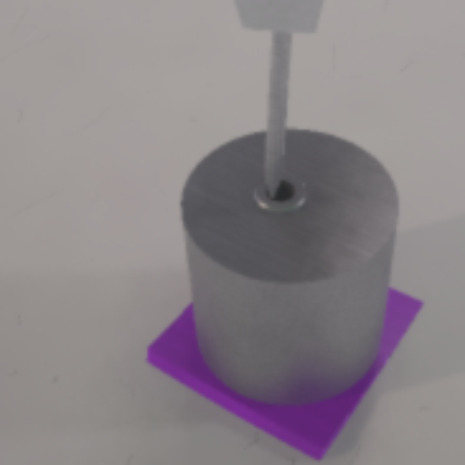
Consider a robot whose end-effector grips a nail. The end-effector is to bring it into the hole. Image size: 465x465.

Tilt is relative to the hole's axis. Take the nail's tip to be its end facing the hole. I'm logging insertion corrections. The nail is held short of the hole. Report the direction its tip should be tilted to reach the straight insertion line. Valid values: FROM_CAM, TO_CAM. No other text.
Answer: FROM_CAM

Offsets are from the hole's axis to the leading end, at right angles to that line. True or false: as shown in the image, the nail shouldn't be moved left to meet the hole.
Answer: True

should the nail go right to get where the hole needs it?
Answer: yes

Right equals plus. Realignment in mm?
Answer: 1 mm

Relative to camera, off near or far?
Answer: Near

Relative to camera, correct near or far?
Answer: Far

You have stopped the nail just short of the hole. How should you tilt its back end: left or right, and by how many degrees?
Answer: Left, 3°
